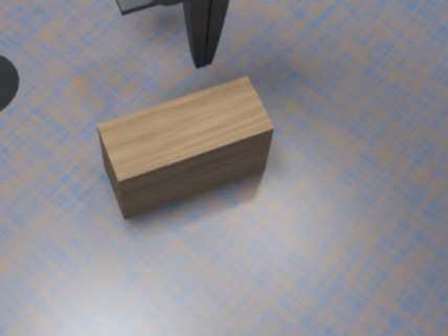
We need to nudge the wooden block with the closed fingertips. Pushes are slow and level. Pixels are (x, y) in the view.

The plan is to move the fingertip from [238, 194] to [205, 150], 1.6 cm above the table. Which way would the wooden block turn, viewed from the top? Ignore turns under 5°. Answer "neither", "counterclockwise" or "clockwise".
counterclockwise
